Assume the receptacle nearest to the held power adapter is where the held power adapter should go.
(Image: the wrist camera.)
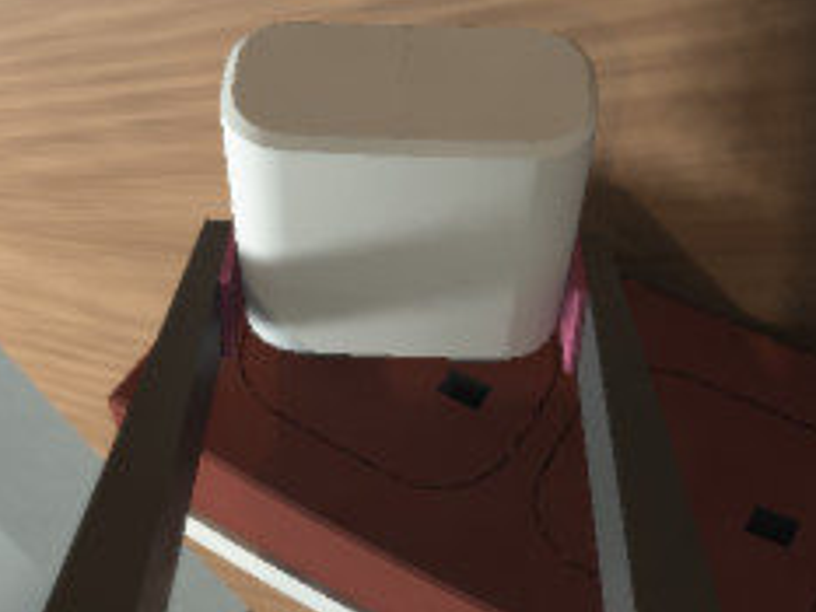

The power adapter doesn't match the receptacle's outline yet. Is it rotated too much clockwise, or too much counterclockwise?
It's rotated too much counterclockwise.
